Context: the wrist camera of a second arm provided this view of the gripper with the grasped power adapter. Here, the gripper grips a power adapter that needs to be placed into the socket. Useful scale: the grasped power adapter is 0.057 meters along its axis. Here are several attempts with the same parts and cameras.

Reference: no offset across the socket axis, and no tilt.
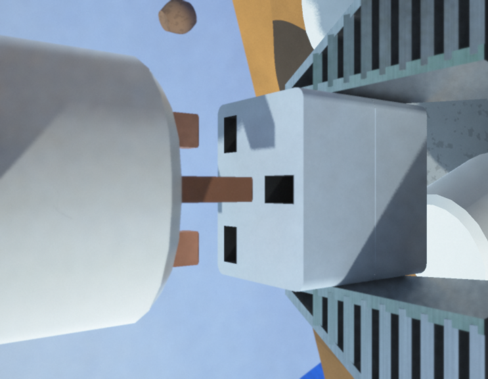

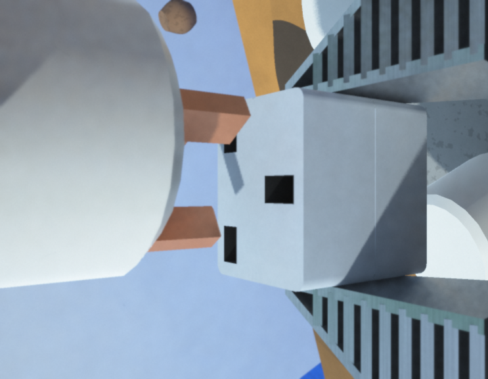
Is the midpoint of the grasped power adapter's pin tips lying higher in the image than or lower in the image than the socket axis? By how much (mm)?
7.6 mm higher

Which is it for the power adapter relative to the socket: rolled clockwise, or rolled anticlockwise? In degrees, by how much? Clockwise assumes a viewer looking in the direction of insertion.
31° anticlockwise

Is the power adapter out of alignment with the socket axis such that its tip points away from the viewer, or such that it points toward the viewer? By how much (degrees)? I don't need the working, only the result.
0°

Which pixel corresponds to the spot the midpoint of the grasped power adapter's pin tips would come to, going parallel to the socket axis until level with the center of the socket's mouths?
[256, 148]

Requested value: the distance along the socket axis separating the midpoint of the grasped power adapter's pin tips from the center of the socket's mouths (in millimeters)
7.5

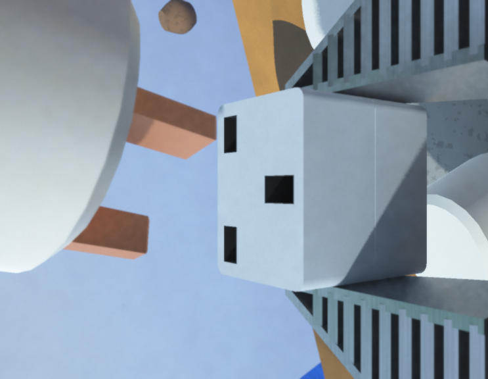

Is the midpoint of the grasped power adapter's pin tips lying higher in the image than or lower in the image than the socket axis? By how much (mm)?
5.3 mm higher

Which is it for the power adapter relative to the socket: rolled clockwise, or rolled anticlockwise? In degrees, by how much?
19° anticlockwise

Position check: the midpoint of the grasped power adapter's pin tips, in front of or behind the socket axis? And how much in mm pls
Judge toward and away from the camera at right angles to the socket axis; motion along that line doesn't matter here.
4.7 mm in front

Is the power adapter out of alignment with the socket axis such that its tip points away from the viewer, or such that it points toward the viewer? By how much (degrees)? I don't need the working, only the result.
3° away

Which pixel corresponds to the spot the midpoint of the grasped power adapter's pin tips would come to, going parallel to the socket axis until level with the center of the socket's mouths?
[270, 160]

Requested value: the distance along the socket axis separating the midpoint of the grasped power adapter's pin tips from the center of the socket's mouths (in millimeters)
17.8

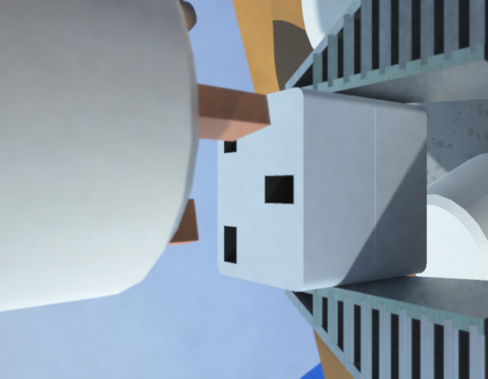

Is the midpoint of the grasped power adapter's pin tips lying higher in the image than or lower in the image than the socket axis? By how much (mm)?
8.7 mm higher

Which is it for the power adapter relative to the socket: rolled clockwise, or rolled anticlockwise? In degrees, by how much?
12° anticlockwise

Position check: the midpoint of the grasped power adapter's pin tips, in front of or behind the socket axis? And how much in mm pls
16.9 mm in front

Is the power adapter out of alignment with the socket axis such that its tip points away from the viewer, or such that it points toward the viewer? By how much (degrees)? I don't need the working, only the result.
7° away

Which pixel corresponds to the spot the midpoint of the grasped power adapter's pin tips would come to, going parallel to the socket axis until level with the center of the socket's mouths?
[313, 141]

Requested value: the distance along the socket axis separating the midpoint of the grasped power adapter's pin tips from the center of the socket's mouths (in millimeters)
17.1

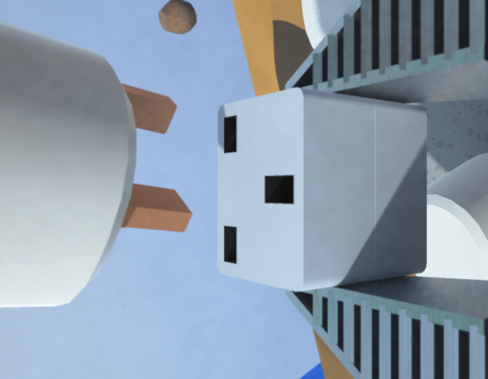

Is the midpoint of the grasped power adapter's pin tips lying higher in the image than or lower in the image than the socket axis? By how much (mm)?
0.1 mm higher

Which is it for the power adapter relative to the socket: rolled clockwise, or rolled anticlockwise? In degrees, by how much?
31° clockwise

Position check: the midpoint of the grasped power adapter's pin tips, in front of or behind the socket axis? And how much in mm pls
12.1 mm behind

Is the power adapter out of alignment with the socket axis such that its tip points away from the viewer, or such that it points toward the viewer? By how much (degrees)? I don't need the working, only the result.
6° away

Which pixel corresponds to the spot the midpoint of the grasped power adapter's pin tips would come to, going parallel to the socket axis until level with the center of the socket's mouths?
[223, 189]

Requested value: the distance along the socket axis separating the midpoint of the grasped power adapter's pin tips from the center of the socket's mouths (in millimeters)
12.3

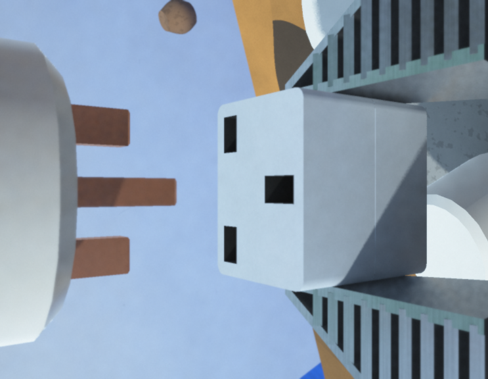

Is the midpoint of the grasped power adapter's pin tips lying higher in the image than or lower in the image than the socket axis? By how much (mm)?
0.4 mm lower

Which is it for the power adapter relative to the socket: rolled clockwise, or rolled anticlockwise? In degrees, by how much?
0°

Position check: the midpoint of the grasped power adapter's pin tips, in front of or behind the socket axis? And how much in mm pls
0.0 mm

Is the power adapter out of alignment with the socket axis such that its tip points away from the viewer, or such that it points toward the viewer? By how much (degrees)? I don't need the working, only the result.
0°

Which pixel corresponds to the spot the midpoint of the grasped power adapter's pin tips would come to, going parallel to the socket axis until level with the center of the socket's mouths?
[255, 191]

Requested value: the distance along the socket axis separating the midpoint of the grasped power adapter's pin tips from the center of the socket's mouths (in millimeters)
20.7

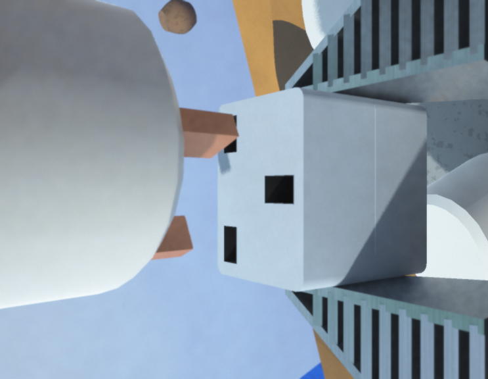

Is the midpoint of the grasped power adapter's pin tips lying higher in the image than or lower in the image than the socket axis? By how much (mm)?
5.6 mm higher

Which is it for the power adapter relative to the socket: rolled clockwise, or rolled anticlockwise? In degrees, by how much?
24° anticlockwise

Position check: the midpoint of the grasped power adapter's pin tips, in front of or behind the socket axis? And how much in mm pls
0.2 mm behind

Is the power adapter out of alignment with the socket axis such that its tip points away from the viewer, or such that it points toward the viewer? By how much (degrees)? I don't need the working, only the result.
9° away

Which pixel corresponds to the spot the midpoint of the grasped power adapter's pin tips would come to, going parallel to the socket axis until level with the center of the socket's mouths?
[255, 159]

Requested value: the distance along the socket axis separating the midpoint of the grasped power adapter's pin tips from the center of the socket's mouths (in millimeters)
11.5

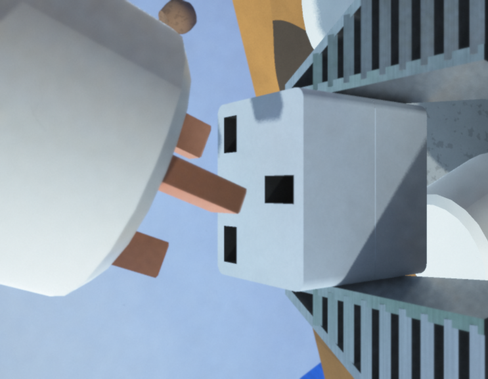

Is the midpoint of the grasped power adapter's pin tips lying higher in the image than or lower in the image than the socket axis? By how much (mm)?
2.0 mm lower

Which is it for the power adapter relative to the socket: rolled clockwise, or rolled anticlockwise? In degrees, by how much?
0°

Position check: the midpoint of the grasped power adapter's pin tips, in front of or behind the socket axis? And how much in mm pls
5.3 mm in front

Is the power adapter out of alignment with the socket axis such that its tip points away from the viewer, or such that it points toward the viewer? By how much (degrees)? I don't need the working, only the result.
1° away

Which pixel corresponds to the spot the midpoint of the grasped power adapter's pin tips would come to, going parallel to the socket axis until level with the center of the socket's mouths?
[272, 200]

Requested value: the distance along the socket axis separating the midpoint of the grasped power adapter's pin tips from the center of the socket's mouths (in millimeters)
12.7
